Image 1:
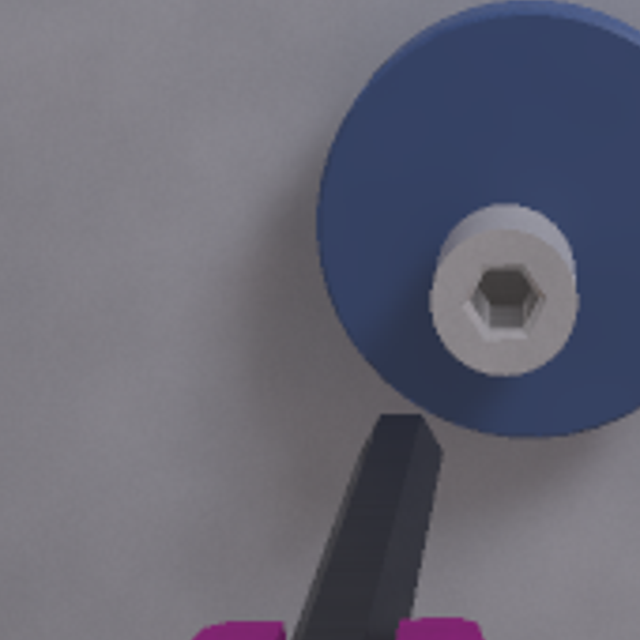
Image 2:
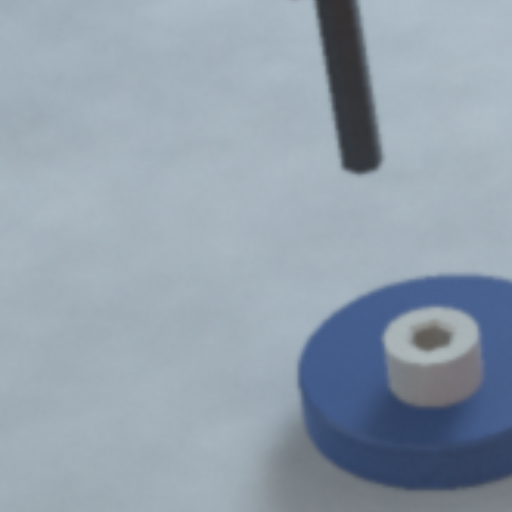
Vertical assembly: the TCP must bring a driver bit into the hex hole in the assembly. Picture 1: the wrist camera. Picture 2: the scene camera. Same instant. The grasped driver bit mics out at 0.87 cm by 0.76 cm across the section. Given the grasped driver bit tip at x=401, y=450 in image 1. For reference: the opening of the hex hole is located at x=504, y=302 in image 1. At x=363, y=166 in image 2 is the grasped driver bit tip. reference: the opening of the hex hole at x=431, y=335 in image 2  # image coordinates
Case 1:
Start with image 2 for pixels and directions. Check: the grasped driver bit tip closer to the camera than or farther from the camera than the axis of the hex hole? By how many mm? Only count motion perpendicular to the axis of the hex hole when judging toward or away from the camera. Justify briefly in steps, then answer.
Image 2: leading end at x=363, y=166, hex hole at x=431, y=335
Image 1: leading end at x=401, y=450, hex hole at x=504, y=302
Let g be the gap along the axis, d the offset away from image 2's camera, and s the offset to the right in image 2
s ≈ -9.6 mm
In image 2 it looks 35.8 mm out along the axis: 0.81 g + 0.59 d + 0.01 s = 35.8
In image 1 it looks 15.1 mm out along the axis: 0.34 g - 0.93 d + 0.15 s = 15.1
Solving: g = 45.2 mm, d = -1.3 mm
Answer: 1.3 mm closer

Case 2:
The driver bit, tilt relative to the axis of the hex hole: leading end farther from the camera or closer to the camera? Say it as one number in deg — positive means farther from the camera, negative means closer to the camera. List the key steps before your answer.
Leading end at x=363, y=166
30 mm back along its center line: x=341, y=32
If it were straight, that would be at x=346, y=38
The difference has a component of 7.1 px farther from the camera
At about 2.57 px/mm, that's 7.1 / 2.57 = 2.8 mm
Its back end leans asin(2.8 / 30) = 5° that way, so its leading end points closer to the camera
Answer: -5

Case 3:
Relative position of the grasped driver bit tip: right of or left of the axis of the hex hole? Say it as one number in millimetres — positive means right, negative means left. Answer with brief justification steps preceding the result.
Leading end at x=363, y=166, hex hole at x=431, y=335
Gap along the axis ≈ 45.1 mm
Pushed straight in, it lands at x=386, y=344
Its miss has a component of 45.1 px left
Scale that way ≈ 4.71 px/mm
Offset = 45.1 / 4.71 = 9.6 mm
Answer: -9.6
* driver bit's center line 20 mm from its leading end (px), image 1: x=377, y=536
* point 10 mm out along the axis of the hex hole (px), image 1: x=502, y=329
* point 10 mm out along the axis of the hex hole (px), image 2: x=426, y=297
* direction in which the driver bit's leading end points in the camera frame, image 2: [0.08, 0.83, 0.55]
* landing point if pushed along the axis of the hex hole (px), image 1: x=434, y=295
